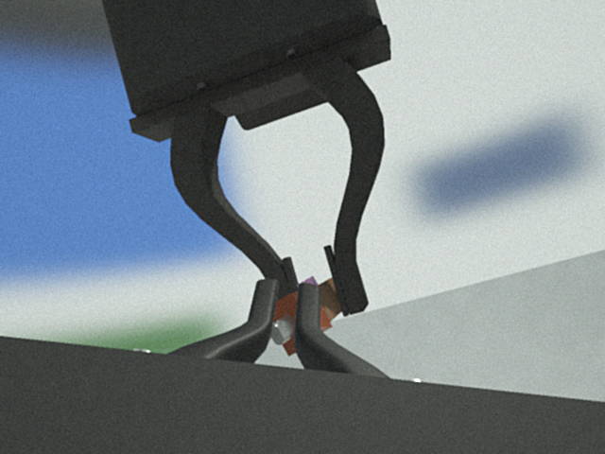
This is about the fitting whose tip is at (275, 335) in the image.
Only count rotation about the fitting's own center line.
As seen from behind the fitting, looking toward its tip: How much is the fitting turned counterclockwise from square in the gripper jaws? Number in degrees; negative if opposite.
-15
